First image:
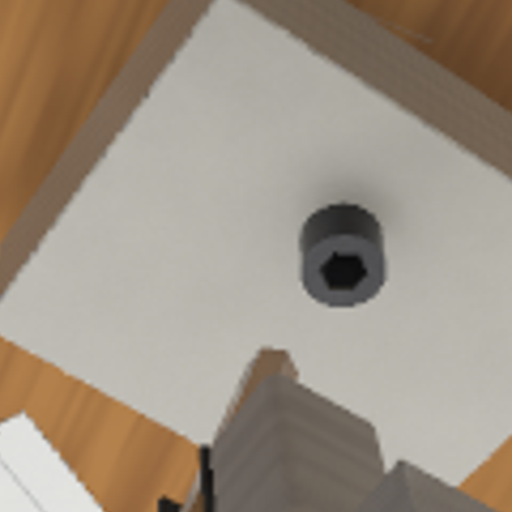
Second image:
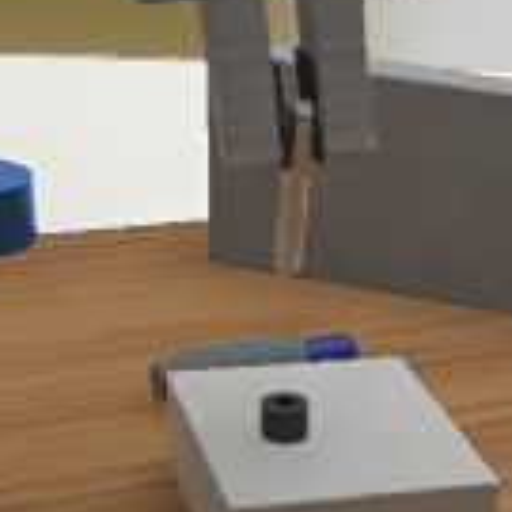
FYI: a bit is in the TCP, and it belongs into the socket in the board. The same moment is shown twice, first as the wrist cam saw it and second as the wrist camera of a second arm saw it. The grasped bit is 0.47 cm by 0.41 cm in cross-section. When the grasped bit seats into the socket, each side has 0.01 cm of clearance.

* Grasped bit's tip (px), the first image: (273, 367)
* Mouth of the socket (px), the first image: (343, 272)
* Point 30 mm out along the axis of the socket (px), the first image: (357, 446)
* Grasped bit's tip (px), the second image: (286, 268)
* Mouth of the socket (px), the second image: (285, 401)
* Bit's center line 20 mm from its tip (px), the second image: (296, 164)
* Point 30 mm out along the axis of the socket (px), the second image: (286, 247)
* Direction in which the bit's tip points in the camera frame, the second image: [-0.19, 0.74, 0.64]
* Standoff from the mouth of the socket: 30.2 mm
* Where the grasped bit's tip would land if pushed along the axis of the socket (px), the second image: (285, 428)
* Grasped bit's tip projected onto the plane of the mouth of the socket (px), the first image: (271, 199)
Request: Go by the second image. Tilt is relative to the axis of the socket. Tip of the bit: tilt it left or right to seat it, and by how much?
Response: Right by 4°
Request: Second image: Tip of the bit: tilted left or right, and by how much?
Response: Left by 4°
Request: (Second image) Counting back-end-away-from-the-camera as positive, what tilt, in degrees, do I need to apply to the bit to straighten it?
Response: 13 degrees
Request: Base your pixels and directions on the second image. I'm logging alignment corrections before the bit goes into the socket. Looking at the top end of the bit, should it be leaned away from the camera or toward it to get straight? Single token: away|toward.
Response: away
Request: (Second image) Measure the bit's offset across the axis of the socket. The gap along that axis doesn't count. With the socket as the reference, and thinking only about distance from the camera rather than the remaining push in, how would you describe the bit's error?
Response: Closer to the camera than the target
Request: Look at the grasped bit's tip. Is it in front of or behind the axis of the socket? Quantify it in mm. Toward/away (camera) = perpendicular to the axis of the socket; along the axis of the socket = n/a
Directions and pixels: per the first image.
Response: In front, 9.5 mm
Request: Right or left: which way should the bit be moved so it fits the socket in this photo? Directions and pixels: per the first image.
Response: right
